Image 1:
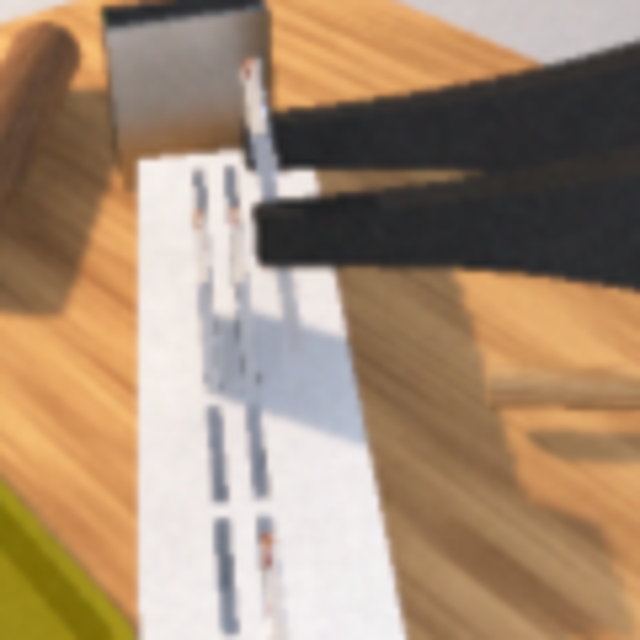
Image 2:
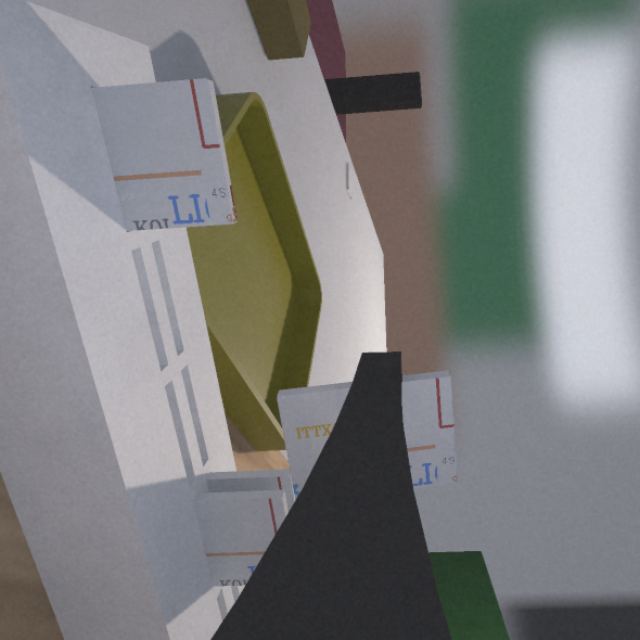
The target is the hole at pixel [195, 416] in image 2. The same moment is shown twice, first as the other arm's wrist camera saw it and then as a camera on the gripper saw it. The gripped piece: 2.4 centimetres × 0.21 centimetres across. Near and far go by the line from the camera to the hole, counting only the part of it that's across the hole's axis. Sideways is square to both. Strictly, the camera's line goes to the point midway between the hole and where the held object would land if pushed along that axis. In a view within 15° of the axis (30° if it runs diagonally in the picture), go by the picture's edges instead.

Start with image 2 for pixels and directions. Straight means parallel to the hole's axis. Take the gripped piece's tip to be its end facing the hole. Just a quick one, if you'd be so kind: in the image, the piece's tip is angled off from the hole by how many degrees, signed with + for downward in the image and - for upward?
+4°
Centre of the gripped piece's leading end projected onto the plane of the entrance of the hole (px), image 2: (163, 454)
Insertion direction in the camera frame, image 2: [-1.00, 0.06, 0.04]
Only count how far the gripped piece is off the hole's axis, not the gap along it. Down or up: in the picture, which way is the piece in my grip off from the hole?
down
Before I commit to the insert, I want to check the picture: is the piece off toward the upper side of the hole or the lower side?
It's off toward the lower side in the picture.
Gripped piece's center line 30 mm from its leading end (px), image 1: (256, 108)
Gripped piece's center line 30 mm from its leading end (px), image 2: (443, 429)
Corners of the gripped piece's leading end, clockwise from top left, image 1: (277, 262), (291, 260), (305, 350), (289, 352)
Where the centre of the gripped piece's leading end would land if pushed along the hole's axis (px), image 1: (298, 447)
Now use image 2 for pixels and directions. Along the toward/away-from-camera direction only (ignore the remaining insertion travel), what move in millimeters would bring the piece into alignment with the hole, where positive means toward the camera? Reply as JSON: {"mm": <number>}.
{"mm": -9.7}
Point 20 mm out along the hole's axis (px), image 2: (284, 412)
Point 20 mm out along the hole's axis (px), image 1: (205, 336)
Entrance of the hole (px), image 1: (216, 452)
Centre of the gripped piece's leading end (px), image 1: (290, 304)
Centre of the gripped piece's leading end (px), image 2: (287, 448)
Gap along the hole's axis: 24.3 mm
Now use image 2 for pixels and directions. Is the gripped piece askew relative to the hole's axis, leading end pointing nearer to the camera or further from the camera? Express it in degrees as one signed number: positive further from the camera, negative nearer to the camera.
-4
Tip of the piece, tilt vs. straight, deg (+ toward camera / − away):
4°
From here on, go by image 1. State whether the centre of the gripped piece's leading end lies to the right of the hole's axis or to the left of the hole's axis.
Right
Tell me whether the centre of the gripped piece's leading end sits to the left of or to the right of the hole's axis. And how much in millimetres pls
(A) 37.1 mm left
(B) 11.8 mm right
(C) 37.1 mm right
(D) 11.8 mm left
B
